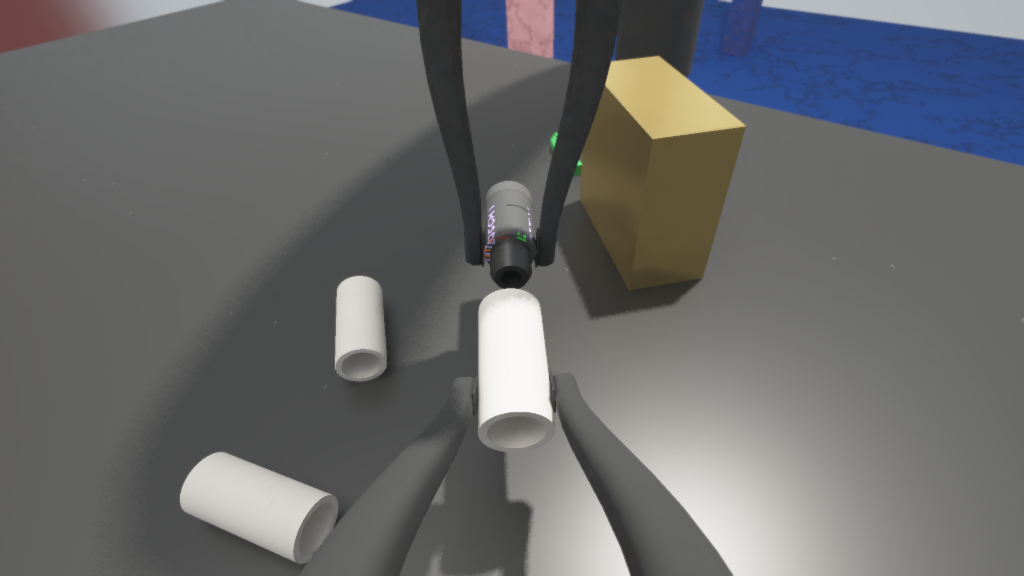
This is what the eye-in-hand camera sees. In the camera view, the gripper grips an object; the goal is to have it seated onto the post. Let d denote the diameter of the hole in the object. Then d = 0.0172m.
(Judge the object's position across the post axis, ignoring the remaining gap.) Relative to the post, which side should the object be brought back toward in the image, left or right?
Right
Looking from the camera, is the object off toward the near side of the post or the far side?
Near side
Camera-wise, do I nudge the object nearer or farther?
farther
